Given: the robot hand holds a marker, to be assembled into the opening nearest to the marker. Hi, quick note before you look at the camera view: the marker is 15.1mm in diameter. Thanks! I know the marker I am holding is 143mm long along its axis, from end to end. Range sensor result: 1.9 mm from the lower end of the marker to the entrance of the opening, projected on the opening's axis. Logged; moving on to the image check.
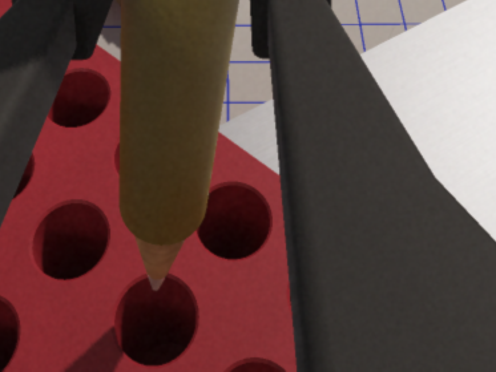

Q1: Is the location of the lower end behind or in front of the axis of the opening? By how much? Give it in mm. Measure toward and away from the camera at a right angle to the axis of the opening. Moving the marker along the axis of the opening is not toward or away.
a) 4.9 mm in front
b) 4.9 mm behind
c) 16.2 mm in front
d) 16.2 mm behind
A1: b
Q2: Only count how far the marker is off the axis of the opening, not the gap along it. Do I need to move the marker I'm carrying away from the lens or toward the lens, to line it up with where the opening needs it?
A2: I need to move it toward the lens.
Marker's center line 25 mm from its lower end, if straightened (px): [144, 228]
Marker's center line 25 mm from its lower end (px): [160, 228]
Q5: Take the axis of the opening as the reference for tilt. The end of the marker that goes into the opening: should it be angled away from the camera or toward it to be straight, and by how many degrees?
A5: Toward the camera, 2°
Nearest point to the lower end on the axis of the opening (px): [154, 314]
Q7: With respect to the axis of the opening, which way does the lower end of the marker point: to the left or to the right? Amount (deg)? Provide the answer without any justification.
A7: 6 degrees left
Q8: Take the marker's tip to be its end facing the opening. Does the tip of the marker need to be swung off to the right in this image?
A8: Yes.
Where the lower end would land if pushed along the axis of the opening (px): [156, 290]
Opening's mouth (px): [155, 318]
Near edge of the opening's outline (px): [164, 363]
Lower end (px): [155, 286]
